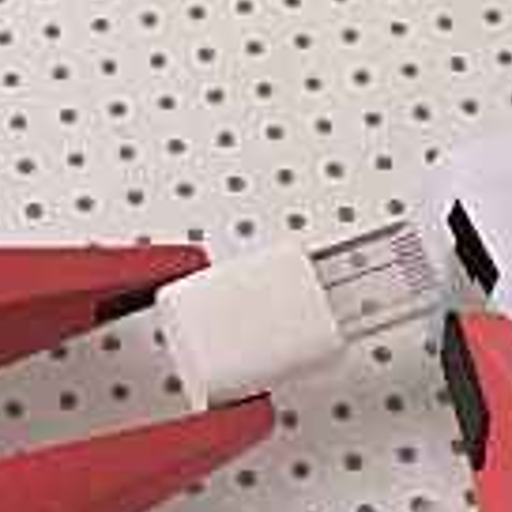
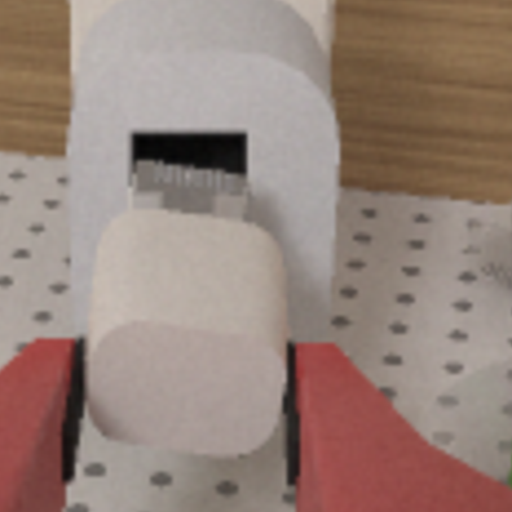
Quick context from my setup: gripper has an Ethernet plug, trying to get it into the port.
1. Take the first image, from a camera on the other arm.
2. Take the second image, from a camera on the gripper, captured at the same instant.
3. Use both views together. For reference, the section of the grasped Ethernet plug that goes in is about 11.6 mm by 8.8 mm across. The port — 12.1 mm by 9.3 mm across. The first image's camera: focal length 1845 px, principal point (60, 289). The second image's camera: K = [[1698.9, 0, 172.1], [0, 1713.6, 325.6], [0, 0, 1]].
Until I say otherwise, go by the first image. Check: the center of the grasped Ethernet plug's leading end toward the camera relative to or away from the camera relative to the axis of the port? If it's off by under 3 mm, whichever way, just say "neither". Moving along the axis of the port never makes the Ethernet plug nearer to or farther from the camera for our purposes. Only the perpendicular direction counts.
neither
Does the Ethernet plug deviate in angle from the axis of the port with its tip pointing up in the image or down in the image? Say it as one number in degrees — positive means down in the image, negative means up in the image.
+0.5
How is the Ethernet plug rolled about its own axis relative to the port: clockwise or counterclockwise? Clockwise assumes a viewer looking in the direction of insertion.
clockwise
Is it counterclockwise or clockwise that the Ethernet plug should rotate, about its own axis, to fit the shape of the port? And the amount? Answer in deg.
counterclockwise, 9.1°
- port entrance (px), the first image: (472, 247)
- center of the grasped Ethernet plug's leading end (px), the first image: (423, 265)
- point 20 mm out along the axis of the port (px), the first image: (333, 298)
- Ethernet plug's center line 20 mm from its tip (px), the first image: (281, 316)
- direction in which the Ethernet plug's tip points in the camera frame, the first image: [0.93, -0.33, 0.15]
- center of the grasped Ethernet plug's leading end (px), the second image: (188, 195)
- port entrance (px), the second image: (188, 163)
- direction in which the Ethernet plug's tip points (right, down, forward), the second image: [0.02, -0.54, 0.84]
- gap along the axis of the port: 7.2 mm
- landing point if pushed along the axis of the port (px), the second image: (188, 163)
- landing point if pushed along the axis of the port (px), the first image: (472, 247)
